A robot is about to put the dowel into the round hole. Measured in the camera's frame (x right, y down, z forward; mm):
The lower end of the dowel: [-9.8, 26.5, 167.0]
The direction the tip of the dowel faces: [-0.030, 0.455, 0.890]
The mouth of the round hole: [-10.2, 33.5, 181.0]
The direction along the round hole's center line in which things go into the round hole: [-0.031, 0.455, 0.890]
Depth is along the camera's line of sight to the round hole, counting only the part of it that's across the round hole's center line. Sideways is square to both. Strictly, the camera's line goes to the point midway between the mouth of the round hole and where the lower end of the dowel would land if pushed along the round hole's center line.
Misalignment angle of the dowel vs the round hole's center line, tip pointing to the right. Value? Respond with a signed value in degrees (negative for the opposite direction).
0

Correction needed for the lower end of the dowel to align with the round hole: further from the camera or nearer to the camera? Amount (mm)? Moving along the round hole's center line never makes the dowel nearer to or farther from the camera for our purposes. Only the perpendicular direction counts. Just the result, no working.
0.1 mm further

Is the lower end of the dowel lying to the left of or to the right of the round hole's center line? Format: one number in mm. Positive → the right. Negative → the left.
-0.1
